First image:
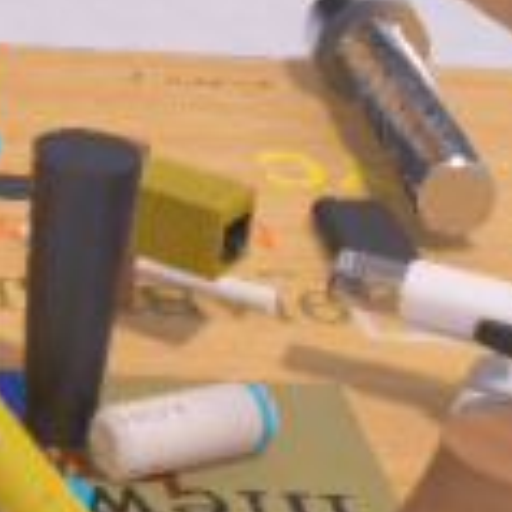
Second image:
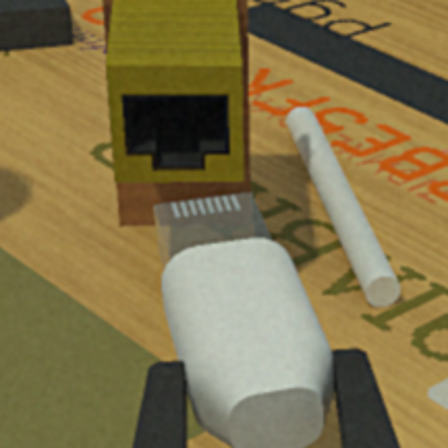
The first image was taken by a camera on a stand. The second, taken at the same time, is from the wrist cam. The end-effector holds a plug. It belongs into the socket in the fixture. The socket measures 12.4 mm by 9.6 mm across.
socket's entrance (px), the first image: [235, 234]
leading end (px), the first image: [334, 272]
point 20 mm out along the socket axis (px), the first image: [323, 263]
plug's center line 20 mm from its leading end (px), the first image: [430, 297]
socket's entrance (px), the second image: [176, 125]
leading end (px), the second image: [204, 222]
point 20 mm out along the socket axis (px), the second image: [176, 196]
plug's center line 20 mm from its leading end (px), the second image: [236, 309]
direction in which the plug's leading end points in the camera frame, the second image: [-0.30, -0.57, 0.77]
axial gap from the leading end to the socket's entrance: 21 mm
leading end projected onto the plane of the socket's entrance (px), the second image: [202, 145]
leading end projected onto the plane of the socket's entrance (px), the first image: [240, 242]

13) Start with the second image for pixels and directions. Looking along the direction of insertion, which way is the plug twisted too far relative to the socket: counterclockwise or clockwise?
counterclockwise

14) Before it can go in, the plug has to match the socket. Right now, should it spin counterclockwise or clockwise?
clockwise

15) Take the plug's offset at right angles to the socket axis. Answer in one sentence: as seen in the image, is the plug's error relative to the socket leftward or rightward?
Its error is rightward.

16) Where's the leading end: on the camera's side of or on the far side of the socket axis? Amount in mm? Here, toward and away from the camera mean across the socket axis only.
3 mm to the far side

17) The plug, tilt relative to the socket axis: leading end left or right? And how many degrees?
9° left

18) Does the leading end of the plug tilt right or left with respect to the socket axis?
left
